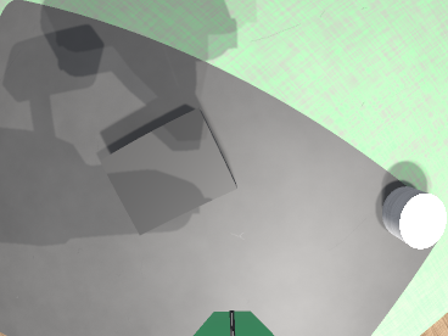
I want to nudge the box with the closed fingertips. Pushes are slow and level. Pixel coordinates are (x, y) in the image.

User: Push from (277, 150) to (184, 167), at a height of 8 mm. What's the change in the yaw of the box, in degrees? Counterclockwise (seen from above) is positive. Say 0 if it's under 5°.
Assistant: 0
